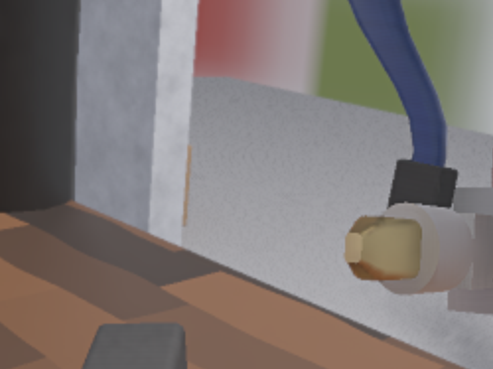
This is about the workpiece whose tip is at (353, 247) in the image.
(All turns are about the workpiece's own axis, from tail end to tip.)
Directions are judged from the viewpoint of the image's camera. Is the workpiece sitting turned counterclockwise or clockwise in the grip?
Counterclockwise
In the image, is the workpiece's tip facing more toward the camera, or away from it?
Toward
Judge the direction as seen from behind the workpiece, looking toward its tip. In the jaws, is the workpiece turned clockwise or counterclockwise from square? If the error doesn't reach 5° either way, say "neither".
Clockwise
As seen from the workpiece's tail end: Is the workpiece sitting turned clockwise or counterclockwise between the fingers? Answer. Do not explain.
Clockwise
